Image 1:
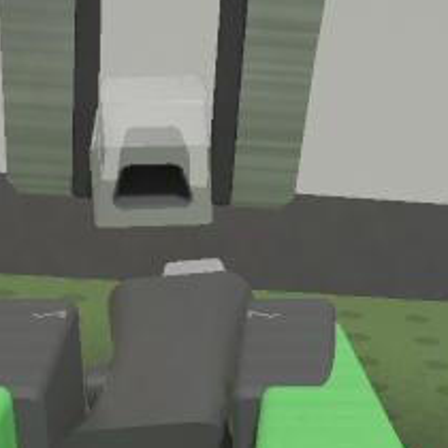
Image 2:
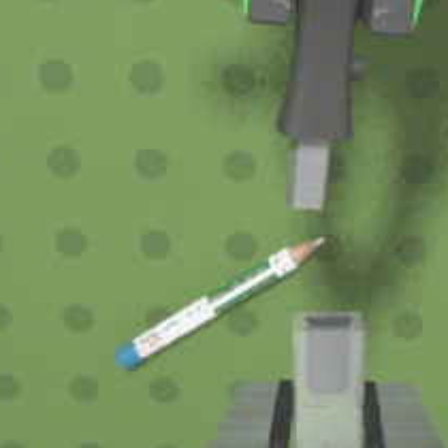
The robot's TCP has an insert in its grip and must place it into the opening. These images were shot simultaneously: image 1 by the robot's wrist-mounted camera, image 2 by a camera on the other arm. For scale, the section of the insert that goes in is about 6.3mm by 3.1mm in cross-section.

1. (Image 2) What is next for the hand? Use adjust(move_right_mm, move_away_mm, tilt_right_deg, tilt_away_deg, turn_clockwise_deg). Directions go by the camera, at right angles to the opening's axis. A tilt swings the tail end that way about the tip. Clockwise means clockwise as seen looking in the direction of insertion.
adjust(4.0, -0.9, -5, 3, 5)
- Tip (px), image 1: (195, 276)
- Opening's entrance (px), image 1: (151, 186)
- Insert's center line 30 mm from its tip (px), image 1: (163, 427)
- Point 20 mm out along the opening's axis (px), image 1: (148, 269)
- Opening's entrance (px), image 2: (329, 321)
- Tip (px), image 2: (306, 206)
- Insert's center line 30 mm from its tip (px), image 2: (326, 12)
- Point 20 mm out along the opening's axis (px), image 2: (331, 201)
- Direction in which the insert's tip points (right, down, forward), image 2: [-0.10, 0.93, 0.34]
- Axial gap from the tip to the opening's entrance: 18.9 mm
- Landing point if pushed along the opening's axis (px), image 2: (304, 318)
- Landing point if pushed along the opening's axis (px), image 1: (193, 198)
